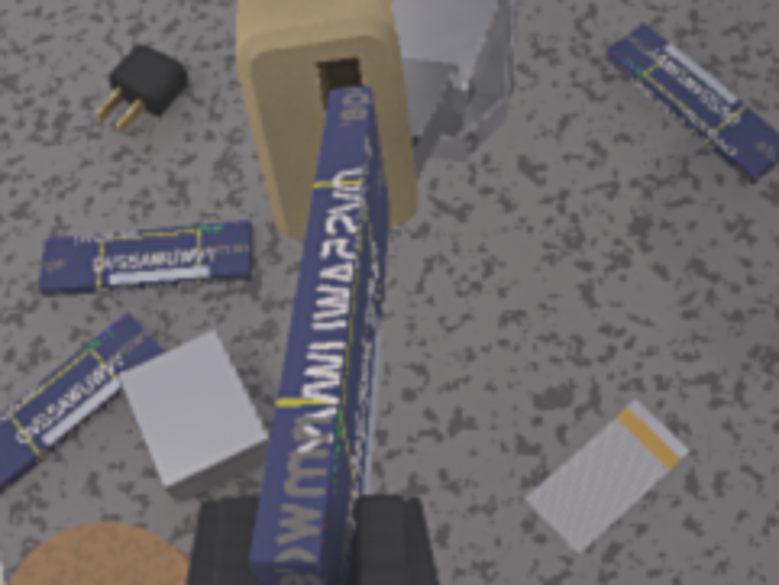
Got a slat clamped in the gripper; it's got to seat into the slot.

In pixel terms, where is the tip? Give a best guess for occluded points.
(361, 150)
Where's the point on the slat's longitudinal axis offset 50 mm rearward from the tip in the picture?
(335, 374)
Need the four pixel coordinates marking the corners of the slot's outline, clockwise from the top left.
(316, 63), (358, 56), (375, 168), (337, 174)
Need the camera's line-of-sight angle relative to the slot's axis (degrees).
38 degrees
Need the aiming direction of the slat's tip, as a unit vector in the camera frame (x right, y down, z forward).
[0.10, -0.53, 0.84]
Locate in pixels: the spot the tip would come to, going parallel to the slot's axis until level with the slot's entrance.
(356, 117)
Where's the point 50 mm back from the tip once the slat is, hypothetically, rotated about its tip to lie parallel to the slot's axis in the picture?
(394, 400)
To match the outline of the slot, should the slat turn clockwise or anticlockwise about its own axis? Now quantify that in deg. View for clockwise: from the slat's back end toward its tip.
clockwise, 1 degree
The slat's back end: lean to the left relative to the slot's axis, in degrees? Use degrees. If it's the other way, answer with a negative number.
8
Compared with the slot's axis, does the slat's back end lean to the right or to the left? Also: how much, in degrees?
left, 8 degrees
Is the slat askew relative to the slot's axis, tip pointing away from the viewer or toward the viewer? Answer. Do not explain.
away
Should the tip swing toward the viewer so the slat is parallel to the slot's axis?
yes
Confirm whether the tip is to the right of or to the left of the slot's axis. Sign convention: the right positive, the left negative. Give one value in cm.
0.16
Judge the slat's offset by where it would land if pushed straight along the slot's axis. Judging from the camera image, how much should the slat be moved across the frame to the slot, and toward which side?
1.6 mm toward the left
